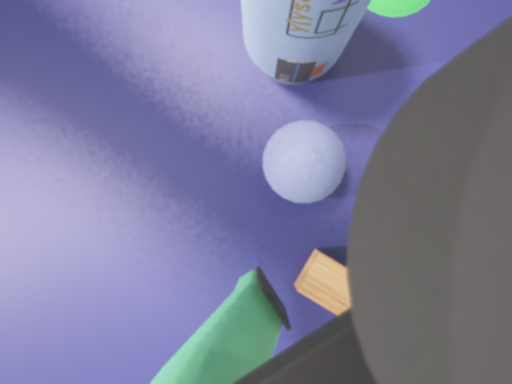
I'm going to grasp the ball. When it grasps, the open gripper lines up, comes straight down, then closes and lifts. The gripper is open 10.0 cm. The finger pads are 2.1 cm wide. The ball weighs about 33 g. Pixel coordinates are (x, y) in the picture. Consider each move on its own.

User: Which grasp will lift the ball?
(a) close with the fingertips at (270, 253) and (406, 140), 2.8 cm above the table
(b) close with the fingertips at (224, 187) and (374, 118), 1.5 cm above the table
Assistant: (b)

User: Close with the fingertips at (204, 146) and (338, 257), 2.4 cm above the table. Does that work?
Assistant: No

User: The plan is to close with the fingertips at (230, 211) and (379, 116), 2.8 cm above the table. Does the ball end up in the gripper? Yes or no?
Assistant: Yes
